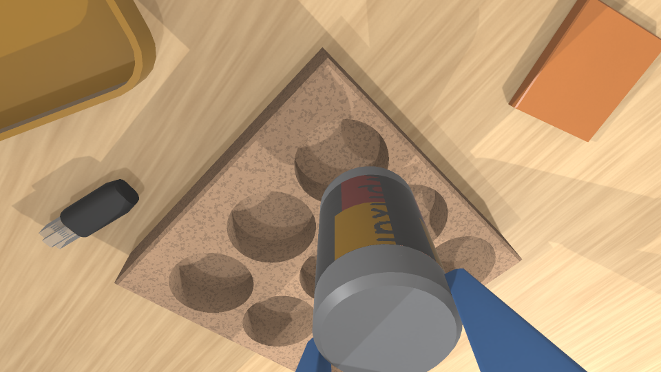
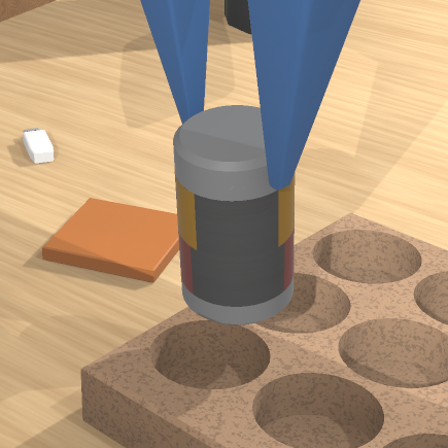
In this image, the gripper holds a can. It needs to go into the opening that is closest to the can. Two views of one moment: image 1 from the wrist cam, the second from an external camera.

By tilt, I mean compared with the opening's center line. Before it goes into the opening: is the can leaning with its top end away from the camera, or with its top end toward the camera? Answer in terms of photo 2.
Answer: toward
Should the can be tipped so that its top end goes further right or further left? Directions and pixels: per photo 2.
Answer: right
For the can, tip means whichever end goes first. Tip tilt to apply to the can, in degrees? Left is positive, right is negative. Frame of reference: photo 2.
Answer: +3°
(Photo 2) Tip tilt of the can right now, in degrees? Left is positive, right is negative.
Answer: -3°
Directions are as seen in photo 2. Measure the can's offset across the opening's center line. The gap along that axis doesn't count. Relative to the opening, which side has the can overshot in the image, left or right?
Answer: Right
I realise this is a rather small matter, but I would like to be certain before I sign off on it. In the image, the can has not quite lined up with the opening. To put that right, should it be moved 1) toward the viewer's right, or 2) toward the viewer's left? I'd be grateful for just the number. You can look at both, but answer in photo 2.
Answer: 2
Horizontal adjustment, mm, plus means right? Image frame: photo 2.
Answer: -8 mm
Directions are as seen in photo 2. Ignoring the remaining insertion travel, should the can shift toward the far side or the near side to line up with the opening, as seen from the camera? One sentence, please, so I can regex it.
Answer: It should shift toward the near side.
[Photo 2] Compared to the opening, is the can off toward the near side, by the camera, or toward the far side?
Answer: Toward the far side, 8 mm.
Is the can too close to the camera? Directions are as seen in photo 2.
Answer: No.
